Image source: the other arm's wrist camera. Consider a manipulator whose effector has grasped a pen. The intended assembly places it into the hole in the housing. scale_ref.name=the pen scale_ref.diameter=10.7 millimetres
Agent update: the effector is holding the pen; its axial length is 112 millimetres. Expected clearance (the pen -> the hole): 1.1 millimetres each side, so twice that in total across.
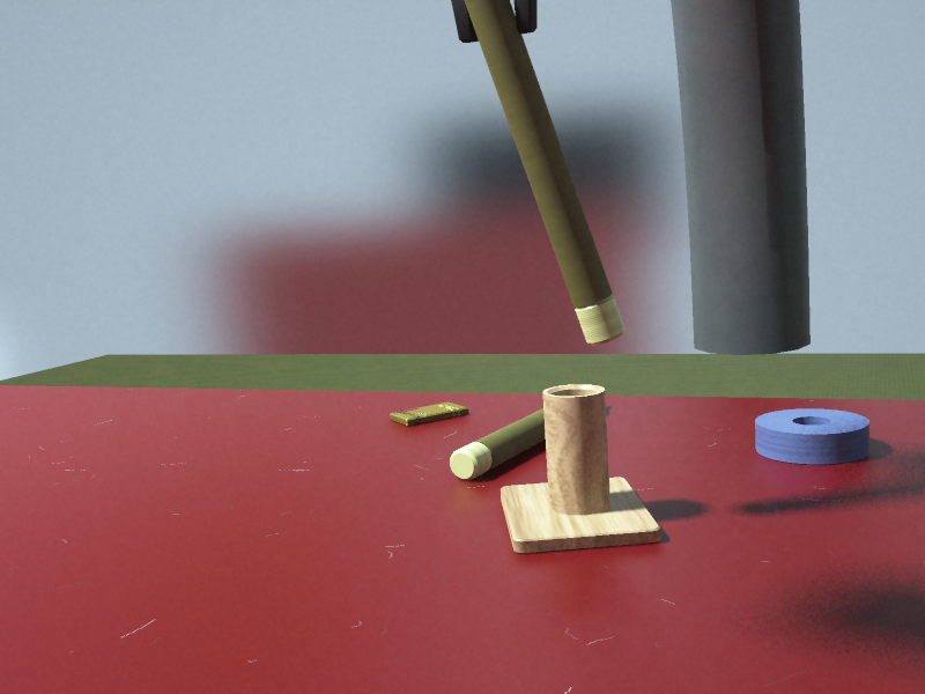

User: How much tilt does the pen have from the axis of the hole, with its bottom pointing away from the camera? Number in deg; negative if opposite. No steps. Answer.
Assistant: 3
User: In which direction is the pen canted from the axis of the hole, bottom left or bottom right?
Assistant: Right
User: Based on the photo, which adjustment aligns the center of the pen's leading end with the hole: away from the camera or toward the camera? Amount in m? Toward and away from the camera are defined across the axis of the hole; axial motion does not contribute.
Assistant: Away, 0.0047 m
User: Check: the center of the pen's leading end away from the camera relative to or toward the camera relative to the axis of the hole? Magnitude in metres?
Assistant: Toward, 0.0047 m
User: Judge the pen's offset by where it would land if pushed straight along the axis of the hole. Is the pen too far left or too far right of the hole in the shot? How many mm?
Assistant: Right, 9.6 mm
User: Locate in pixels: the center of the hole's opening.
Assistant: [573, 390]
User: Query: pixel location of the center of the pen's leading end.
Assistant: [606, 338]
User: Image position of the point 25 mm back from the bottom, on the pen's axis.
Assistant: [575, 250]
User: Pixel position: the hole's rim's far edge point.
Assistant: [573, 385]
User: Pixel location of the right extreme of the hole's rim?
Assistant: [597, 389]
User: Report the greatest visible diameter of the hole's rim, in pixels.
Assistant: 47 px
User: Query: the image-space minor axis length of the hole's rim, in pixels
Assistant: 9 px
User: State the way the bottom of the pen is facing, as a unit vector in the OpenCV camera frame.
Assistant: [0.35, 0.92, 0.15]
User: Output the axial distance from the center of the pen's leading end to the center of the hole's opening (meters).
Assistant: 0.0146 m
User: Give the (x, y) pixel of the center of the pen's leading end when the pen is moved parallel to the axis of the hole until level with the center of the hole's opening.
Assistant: [609, 392]
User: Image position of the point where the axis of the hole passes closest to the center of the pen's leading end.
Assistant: [570, 338]
